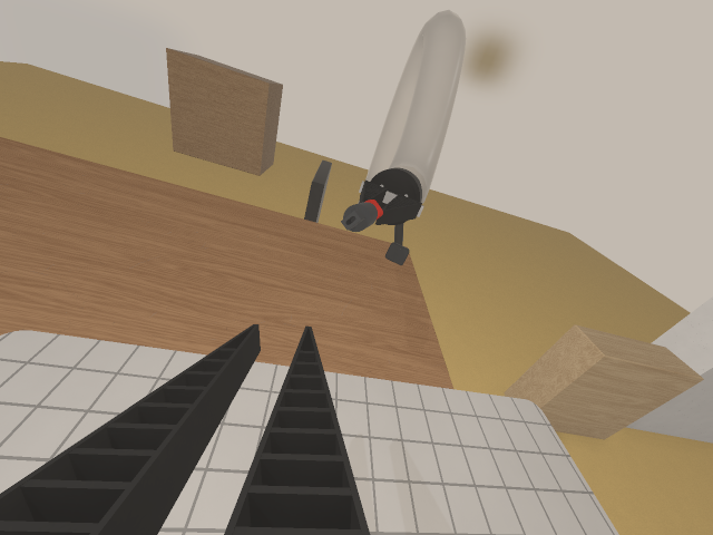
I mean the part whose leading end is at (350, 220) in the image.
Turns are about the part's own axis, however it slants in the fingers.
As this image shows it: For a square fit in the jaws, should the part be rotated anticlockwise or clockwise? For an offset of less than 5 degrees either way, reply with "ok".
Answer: anticlockwise
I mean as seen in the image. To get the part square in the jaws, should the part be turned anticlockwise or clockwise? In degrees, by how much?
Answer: anticlockwise, 30.9 degrees
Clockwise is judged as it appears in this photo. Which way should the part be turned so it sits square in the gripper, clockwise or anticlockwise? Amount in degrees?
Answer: anticlockwise, 30.9 degrees
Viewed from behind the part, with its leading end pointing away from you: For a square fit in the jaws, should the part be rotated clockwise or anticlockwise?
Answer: clockwise
